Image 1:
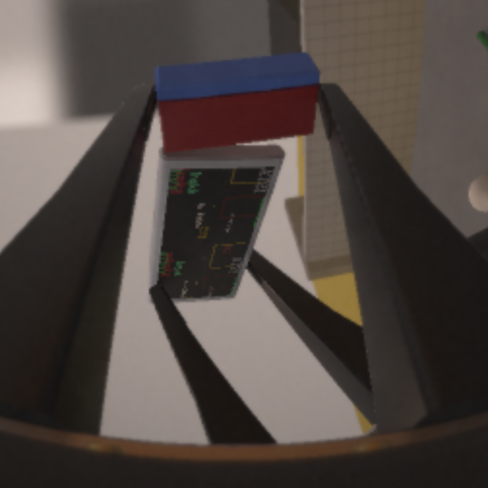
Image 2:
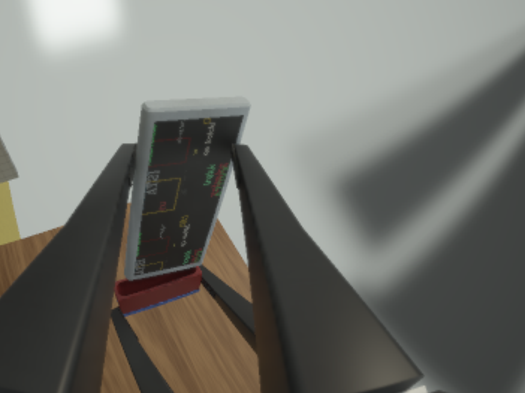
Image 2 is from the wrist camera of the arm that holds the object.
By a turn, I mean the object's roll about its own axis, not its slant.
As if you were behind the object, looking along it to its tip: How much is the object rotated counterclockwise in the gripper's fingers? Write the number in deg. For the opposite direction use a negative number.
22.6

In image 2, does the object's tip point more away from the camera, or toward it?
away

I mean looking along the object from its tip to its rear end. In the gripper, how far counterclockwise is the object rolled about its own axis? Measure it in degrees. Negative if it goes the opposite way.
-22.6

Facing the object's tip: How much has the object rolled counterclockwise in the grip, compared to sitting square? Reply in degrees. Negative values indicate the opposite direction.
-22.6
